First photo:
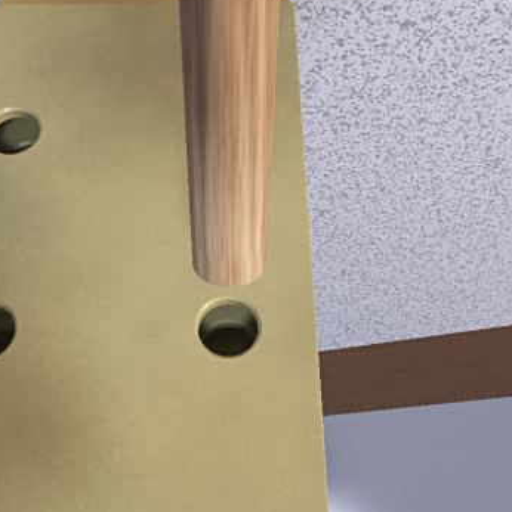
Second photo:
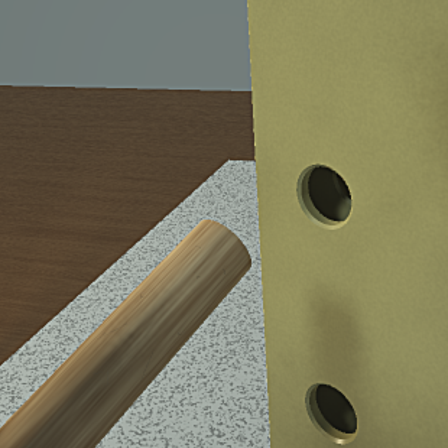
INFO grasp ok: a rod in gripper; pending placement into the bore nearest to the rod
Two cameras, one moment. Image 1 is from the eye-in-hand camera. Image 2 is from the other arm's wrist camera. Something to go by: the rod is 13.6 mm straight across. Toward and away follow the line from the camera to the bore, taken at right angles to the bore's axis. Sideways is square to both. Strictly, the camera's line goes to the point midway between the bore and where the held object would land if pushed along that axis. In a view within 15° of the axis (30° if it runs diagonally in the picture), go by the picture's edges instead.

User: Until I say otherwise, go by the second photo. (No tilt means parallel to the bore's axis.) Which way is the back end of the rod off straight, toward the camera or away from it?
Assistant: Away from the camera, by 13°.

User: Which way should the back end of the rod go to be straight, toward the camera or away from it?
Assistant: Toward the camera, by 13°.

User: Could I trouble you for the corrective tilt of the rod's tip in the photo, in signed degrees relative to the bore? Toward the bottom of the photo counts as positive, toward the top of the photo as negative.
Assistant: +18°

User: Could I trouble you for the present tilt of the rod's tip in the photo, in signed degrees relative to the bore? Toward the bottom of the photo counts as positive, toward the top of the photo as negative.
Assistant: -18°

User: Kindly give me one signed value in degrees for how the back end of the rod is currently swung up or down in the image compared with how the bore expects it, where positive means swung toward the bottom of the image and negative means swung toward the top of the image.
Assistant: +18°
